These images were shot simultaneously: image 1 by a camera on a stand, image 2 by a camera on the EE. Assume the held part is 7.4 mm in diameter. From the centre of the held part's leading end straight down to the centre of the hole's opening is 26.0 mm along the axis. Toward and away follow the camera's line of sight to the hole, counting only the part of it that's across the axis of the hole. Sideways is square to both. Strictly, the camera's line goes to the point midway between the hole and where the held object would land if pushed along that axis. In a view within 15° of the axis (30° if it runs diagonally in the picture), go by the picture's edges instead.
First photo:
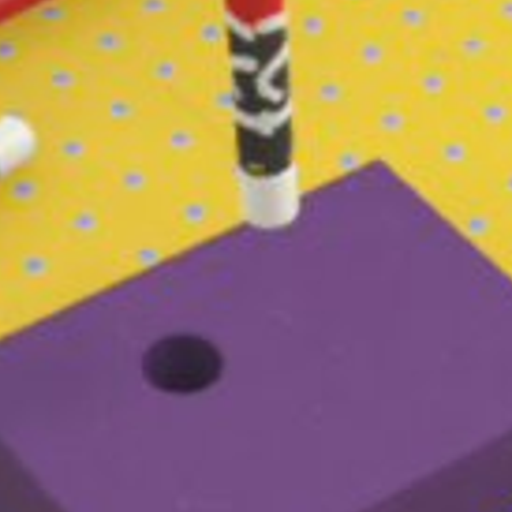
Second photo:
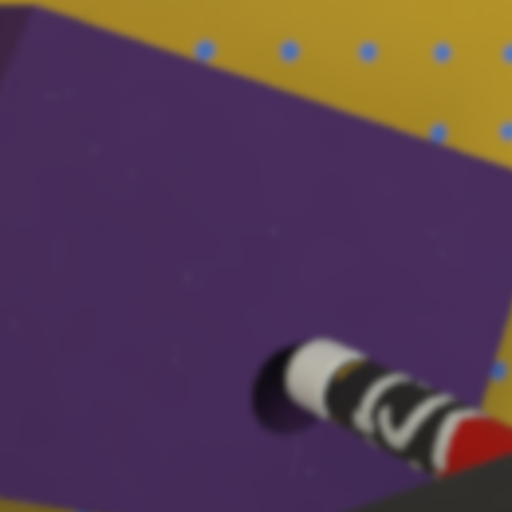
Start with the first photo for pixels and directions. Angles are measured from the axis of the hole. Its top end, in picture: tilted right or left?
left

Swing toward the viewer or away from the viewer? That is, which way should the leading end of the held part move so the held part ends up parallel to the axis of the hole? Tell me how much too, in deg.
Toward, 1 degree

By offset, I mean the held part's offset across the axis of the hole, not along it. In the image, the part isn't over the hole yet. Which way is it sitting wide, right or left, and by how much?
Right, 11.7 mm

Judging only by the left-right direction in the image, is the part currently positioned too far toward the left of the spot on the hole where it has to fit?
No

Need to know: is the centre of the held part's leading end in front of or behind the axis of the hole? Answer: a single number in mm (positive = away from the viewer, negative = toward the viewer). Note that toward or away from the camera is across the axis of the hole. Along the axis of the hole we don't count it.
2.6
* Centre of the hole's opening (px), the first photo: (181, 361)
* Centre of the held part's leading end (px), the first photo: (269, 213)
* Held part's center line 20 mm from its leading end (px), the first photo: (261, 99)
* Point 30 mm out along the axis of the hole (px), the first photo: (180, 203)
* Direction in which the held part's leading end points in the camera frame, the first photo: [0.04, 0.66, 0.75]
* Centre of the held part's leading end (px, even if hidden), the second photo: (314, 371)
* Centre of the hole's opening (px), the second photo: (295, 390)
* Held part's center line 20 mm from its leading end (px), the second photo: (399, 414)
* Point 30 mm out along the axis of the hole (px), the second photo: (398, 438)
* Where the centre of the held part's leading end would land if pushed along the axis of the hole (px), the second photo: (231, 335)
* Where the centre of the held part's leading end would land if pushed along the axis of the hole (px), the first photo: (265, 349)

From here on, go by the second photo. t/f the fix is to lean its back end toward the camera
true

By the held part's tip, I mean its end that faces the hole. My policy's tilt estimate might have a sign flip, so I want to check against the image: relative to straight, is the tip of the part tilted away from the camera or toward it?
The tip is tilted toward the camera.
